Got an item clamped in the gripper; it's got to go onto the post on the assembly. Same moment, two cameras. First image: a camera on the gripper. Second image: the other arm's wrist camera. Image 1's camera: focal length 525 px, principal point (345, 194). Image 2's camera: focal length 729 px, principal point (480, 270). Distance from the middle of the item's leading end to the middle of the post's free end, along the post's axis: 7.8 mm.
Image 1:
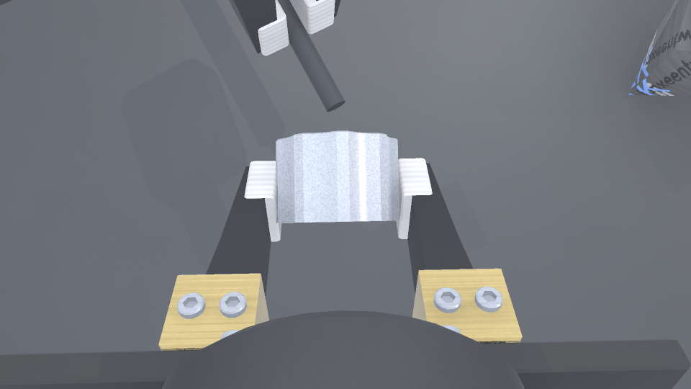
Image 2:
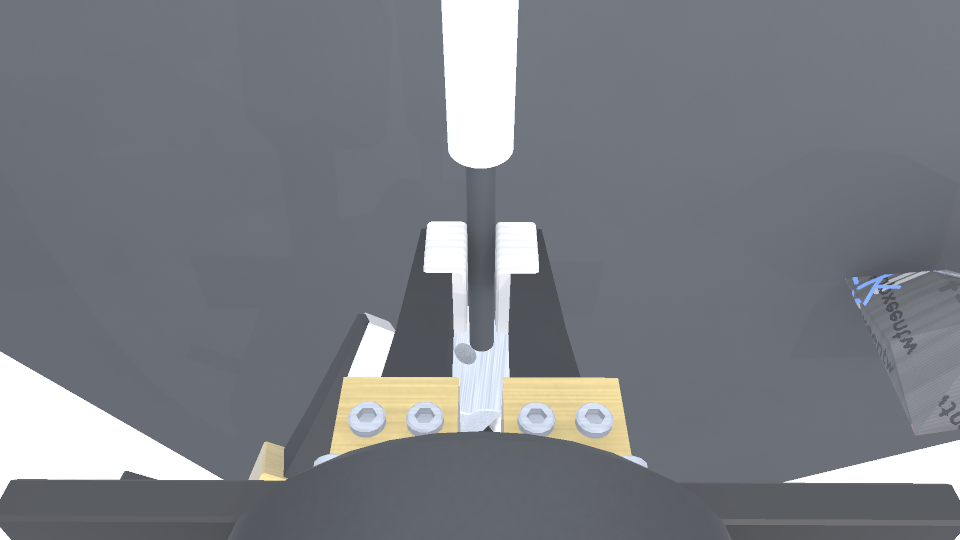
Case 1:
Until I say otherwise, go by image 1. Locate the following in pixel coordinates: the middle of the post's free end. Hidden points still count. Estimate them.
(336, 106)
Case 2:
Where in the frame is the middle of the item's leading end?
(336, 141)
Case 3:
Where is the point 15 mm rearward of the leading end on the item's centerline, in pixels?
(337, 198)
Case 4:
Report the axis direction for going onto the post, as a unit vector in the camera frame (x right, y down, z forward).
[-0.48, -0.88, 0.05]
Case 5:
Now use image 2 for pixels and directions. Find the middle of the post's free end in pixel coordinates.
(481, 341)
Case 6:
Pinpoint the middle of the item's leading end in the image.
(465, 353)
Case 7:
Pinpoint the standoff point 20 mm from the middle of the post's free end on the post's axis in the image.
(482, 392)
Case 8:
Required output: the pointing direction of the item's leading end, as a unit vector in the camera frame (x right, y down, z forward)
[0.45, -0.58, -0.68]
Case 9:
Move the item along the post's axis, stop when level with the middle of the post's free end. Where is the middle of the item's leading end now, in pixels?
(464, 333)
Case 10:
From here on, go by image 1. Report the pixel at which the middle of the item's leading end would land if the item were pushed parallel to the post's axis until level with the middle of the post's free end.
(322, 115)
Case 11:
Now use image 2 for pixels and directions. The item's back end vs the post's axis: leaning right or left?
Left
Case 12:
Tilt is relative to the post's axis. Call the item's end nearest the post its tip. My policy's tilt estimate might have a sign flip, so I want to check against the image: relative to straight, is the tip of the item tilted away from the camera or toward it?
The tip is tilted toward the camera.
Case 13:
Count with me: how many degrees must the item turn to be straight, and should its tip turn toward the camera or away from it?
4 degrees, away from the camera.
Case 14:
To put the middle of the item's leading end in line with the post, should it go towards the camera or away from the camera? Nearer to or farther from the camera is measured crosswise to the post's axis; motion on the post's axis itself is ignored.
Towards
